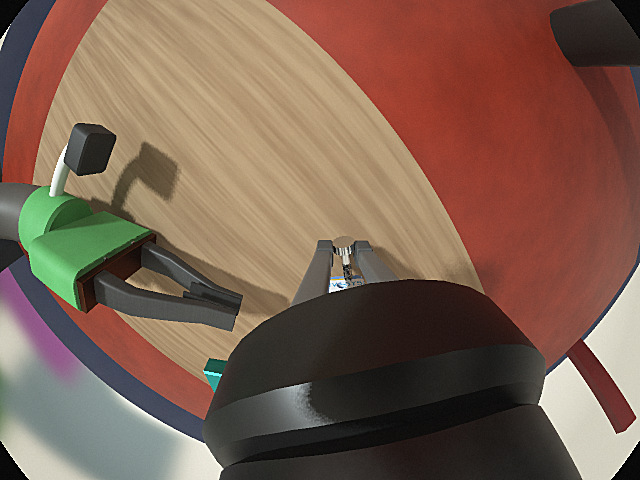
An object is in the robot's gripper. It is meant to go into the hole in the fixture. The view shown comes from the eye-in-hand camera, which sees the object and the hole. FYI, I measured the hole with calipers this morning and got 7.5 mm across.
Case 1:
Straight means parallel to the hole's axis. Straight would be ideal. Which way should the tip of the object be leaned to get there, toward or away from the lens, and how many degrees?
Toward the lens, 7°

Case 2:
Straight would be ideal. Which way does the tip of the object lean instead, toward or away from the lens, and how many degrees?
Away from the lens, 7°

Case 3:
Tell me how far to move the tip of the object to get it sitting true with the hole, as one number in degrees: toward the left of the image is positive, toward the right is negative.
6°

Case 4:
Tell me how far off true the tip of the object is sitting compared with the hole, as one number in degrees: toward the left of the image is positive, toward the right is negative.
-6°

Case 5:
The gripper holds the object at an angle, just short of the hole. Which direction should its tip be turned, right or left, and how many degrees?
Left, 6 degrees

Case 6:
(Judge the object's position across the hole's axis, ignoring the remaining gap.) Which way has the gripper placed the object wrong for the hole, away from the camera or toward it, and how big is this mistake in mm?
Away from the camera, 4.8 mm.

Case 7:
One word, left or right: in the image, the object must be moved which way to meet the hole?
left

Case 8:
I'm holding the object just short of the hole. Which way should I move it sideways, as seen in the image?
Left.
